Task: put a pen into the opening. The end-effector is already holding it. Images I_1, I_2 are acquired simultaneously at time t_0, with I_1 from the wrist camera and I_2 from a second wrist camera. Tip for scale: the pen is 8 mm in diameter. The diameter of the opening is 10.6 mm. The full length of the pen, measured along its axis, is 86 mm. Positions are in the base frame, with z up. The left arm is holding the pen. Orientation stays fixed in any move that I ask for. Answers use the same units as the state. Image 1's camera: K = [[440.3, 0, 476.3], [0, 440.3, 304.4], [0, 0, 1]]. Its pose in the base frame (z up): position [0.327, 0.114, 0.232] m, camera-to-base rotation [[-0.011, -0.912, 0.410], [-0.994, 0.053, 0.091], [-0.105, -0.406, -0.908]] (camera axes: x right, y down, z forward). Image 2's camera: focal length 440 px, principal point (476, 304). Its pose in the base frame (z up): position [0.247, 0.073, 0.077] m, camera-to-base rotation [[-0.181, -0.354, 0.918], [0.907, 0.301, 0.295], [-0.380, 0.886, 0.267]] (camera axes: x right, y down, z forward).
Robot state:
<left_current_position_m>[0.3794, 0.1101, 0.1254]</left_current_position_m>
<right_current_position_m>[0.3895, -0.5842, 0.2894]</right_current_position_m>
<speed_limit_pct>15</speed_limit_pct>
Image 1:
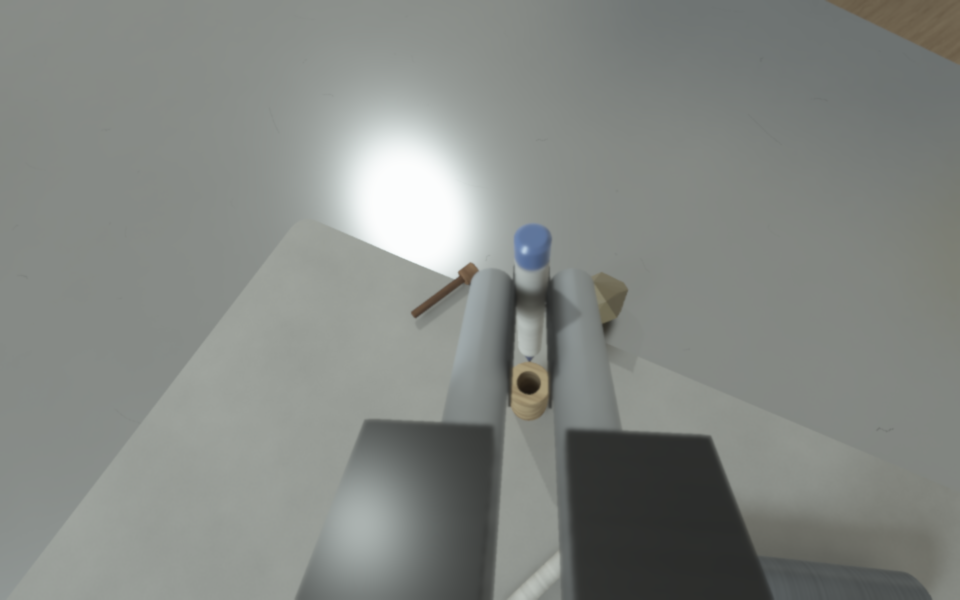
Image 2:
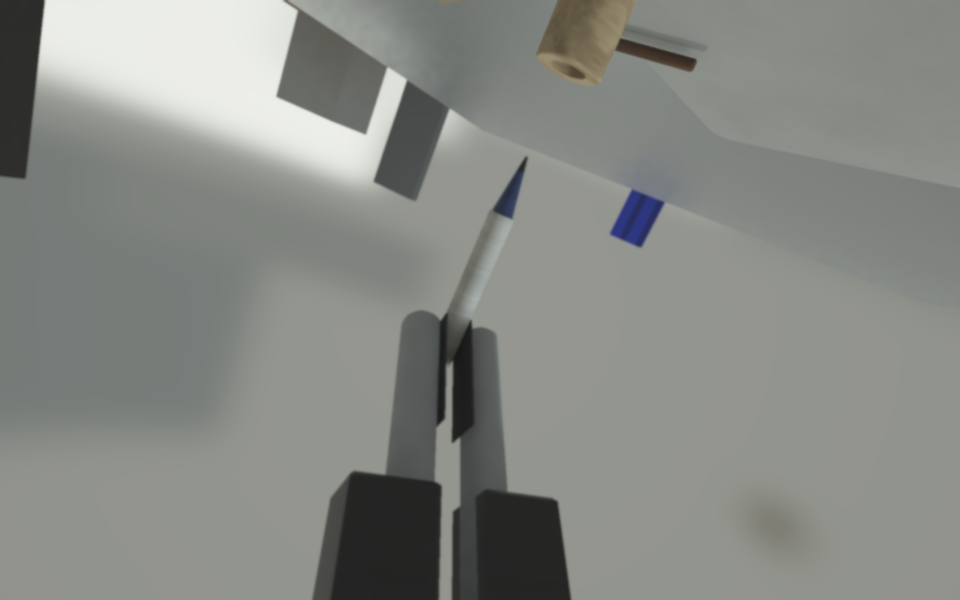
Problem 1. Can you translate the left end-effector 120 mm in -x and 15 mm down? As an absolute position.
[0.2594, 0.1101, 0.1104]
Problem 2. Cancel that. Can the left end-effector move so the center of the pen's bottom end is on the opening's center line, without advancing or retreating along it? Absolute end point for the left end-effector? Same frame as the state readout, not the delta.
[0.3770, 0.1105, 0.1254]
